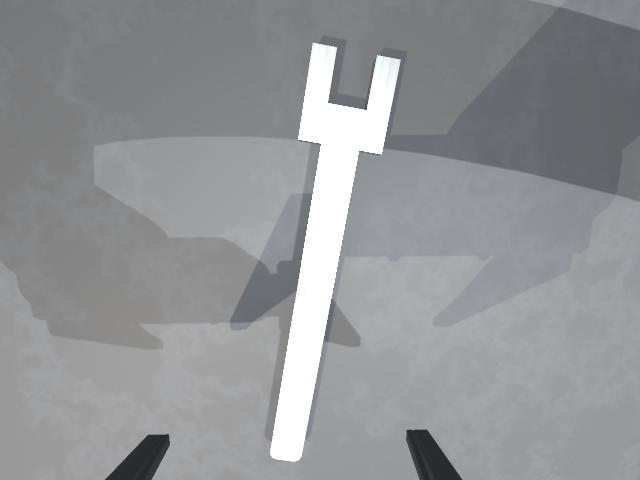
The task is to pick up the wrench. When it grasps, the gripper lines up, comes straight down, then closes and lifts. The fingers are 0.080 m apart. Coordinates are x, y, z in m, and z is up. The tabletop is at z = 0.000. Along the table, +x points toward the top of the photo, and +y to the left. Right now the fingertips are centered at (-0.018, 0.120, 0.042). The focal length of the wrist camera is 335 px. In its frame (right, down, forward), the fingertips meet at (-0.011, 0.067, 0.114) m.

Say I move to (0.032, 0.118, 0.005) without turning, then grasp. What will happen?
It's held firmly, and lifts cleanly.

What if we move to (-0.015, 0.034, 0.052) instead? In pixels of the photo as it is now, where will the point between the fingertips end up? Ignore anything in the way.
(563, 450)

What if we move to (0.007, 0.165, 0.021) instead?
(173, 339)

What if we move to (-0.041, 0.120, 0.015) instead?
(294, 435)
